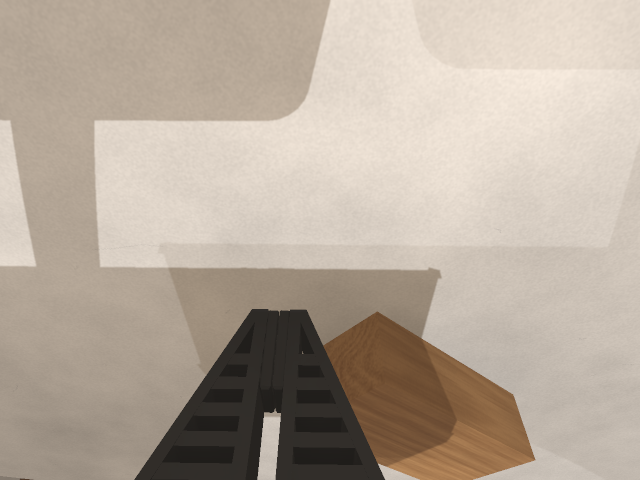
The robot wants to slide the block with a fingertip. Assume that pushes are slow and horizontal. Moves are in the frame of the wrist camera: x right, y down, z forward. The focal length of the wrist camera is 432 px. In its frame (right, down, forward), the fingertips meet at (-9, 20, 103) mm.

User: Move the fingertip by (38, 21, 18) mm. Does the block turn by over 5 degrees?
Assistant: Yes
